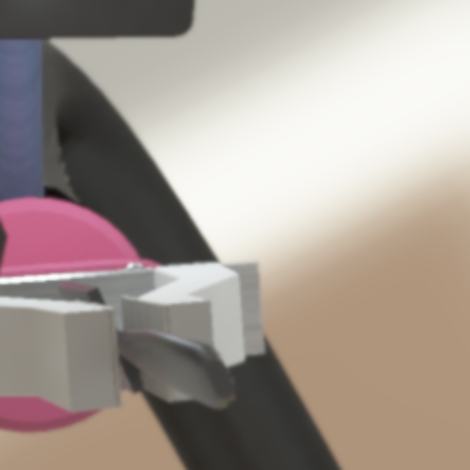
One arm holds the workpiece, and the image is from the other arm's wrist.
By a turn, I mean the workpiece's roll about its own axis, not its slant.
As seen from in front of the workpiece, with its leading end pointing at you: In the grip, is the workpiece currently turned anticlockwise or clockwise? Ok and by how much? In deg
21° anticlockwise
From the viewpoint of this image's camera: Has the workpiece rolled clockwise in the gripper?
no
